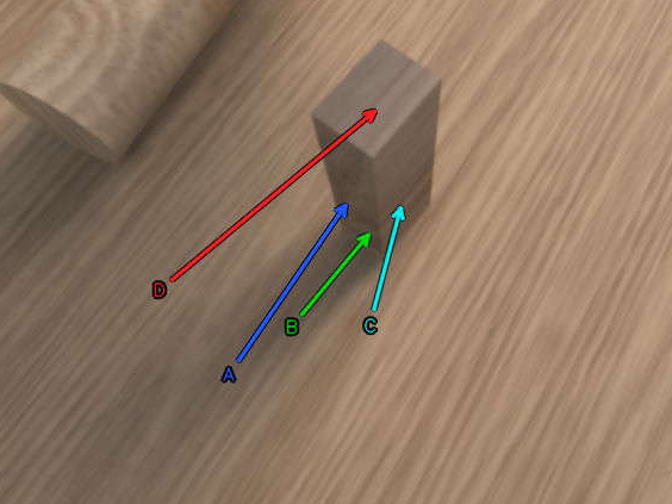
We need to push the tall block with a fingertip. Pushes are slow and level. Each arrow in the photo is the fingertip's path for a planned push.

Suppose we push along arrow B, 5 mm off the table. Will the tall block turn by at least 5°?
No
